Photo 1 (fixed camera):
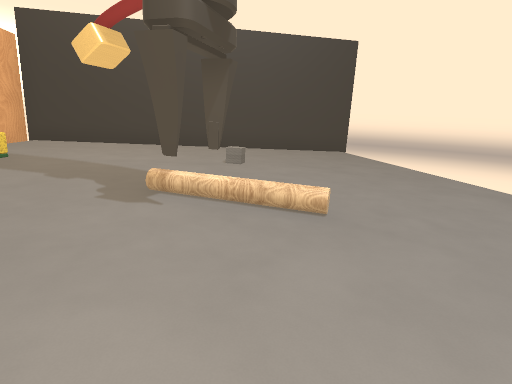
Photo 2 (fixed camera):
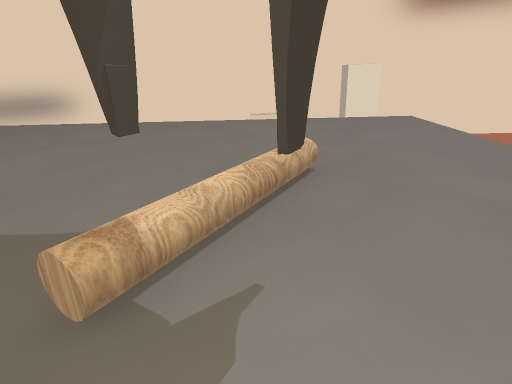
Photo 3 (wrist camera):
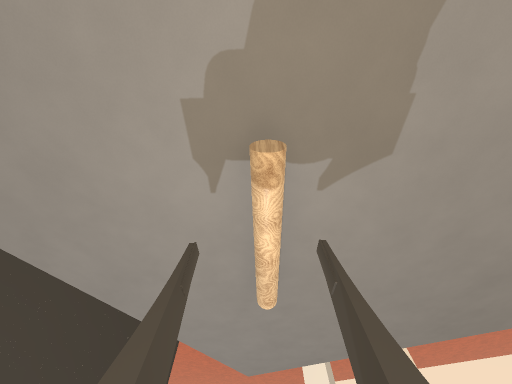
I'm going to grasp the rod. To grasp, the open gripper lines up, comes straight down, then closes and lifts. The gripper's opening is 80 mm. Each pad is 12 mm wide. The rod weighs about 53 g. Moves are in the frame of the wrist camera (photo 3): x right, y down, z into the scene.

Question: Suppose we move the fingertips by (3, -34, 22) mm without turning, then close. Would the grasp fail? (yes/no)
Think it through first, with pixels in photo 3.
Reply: Open fingertips: (209, 196) and (311, 194)
Their height above the table: 10 mm
Way in: clear.
The fingers overlap it by 15 mm from their tips.
Width at the pads: 24 mm
Once gripped, the pads press on it head-on.
Weight: about 53 g
Center of mass: (267, 244), 54 mm horizontally from the middle of where it's gripped
The pads can hold that.
Answer: no
